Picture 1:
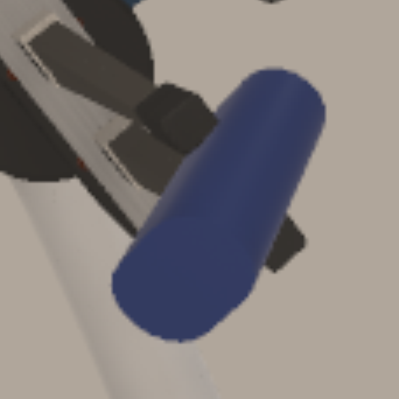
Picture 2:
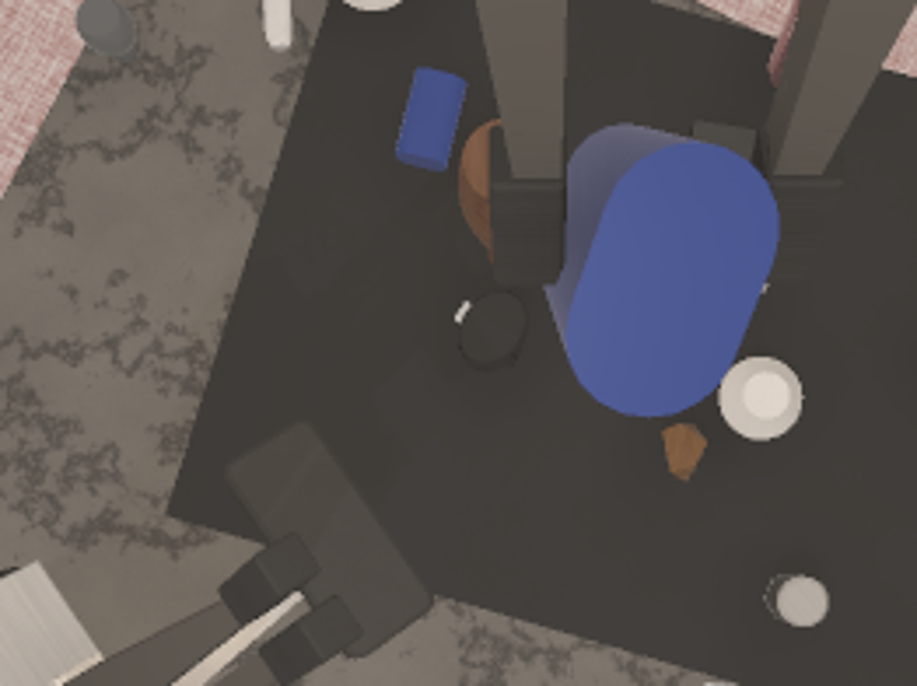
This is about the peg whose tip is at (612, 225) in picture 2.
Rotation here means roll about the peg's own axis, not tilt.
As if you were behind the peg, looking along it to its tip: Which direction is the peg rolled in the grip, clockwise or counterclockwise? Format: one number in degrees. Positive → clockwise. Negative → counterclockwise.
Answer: +19
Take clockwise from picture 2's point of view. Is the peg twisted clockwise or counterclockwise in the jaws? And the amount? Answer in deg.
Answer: clockwise, 19 degrees
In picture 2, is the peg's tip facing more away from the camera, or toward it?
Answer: away
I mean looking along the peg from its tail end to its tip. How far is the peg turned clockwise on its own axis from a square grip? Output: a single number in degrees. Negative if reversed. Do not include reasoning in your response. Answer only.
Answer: +19
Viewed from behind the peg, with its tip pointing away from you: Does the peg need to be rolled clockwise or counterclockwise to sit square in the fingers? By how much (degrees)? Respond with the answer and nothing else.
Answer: counterclockwise, 19 degrees
